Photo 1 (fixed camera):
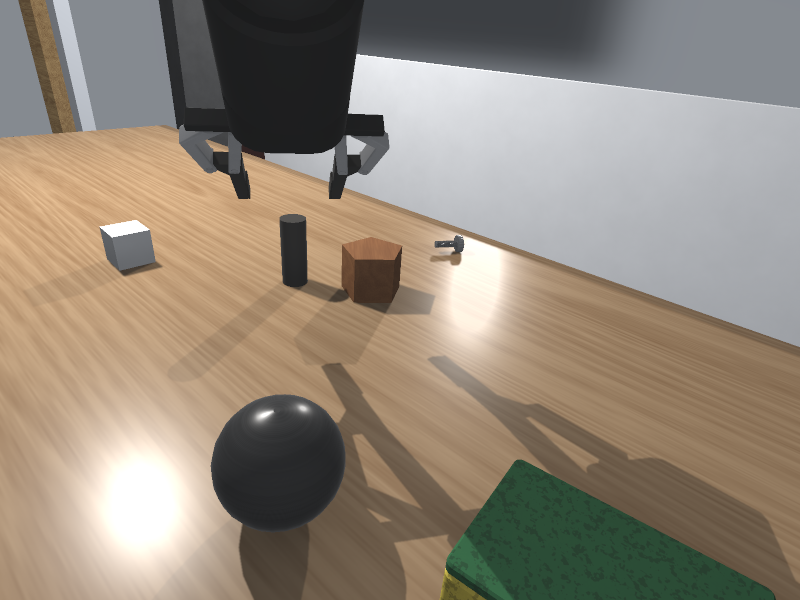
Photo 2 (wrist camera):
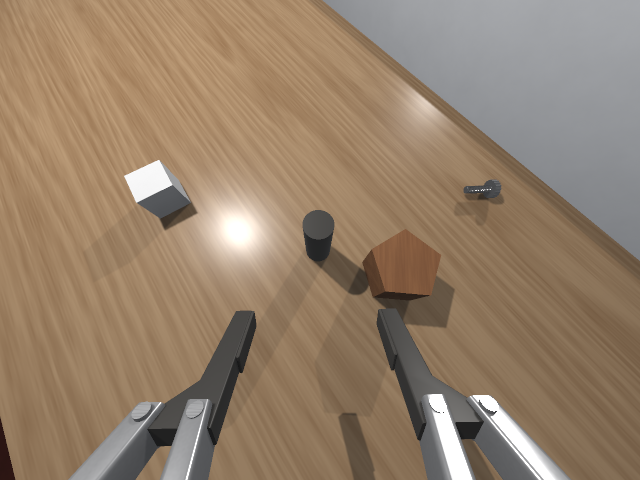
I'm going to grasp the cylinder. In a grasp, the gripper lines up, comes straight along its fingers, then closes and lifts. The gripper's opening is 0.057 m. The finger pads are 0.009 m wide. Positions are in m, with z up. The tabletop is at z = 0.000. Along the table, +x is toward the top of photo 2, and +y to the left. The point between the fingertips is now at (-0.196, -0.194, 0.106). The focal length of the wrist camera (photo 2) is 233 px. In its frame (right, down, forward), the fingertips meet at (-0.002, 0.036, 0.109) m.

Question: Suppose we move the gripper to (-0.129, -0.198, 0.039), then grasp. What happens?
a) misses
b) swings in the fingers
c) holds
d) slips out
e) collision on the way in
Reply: c

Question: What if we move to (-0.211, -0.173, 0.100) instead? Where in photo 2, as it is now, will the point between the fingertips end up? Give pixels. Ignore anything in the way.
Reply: (270, 350)

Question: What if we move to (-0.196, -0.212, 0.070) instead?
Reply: (344, 318)
